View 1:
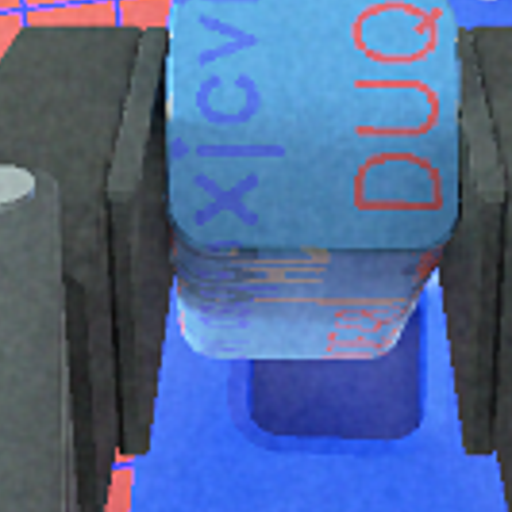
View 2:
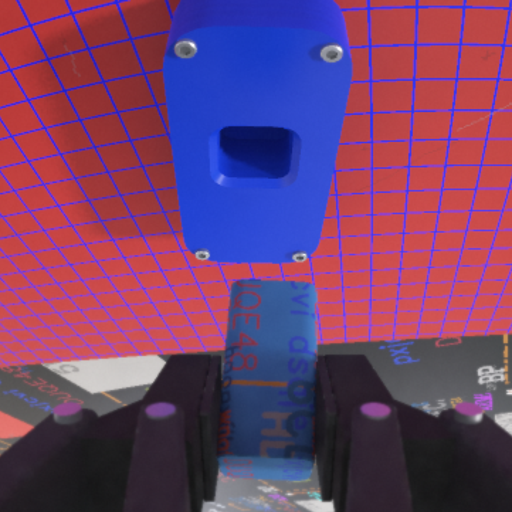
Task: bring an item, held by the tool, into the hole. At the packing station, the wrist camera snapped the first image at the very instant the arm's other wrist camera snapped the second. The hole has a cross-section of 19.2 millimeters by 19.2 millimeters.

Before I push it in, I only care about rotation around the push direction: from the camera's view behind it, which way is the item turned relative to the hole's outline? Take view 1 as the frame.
Counterclockwise

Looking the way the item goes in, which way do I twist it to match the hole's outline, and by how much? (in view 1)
Clockwise, 2°

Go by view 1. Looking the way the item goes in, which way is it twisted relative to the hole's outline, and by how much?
Counterclockwise, 2°

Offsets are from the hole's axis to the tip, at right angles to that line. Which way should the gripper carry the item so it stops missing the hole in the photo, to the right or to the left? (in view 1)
It should carry it to the right.

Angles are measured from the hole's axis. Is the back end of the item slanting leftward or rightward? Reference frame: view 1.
It slants rightward.

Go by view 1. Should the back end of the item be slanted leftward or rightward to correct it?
It should be slanted leftward.
